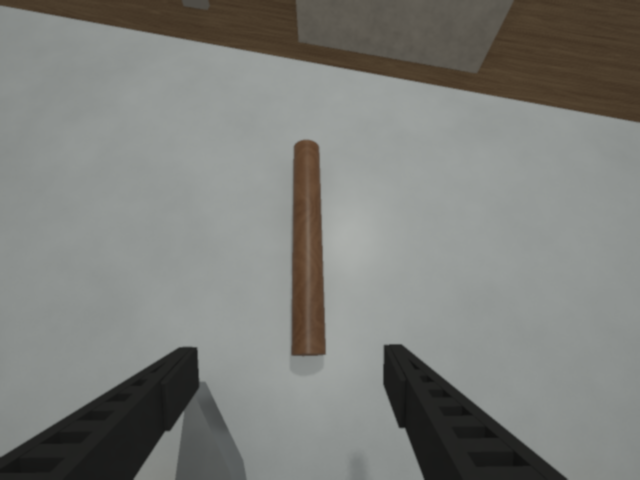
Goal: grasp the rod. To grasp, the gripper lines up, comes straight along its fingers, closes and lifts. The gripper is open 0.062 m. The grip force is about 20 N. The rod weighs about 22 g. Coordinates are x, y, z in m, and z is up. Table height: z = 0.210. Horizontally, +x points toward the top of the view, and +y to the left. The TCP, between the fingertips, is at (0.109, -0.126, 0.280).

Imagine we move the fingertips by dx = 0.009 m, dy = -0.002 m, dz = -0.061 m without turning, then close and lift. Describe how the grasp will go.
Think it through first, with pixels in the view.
Open fingertips: (247, 353) and (364, 352)
Their height above the table: 0.009 m
Way in: clear.
The fingers overlap it by 0.009 m from their tips.
Width at the pads: 0.018 m
Once gripped, the pads press on it head-on.
Weight: about 22 g
Center of mass: (307, 236)
The pads can hold that.
Answer: It's held firmly, and lifts cleanly.

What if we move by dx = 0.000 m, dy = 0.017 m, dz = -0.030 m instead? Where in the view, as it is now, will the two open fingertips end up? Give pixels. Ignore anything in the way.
(182, 369) and (329, 367)

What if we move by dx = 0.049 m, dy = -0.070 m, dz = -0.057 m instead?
(371, 277) and (480, 275)

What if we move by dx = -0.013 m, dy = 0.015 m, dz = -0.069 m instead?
(212, 398) and (331, 397)

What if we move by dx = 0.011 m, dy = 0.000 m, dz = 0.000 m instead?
(204, 331) and (380, 329)

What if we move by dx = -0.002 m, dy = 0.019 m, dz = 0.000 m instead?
(142, 371) and (327, 369)

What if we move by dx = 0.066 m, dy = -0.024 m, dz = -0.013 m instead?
(284, 213) and (418, 211)

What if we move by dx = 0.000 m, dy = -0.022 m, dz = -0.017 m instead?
(271, 368) and (432, 366)
